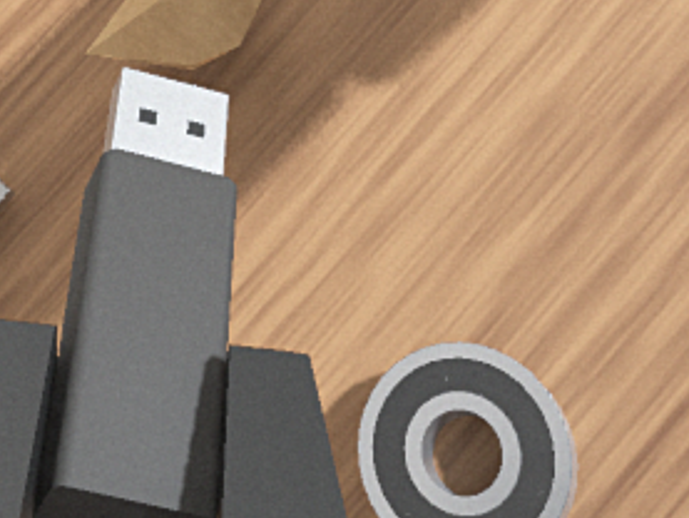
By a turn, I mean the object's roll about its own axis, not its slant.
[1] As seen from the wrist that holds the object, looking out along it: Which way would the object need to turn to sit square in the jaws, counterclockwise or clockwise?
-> Counterclockwise
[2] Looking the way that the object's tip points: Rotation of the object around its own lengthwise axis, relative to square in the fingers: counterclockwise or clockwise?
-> Clockwise
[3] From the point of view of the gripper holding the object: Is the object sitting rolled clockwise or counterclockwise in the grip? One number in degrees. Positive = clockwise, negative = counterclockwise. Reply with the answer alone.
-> 14
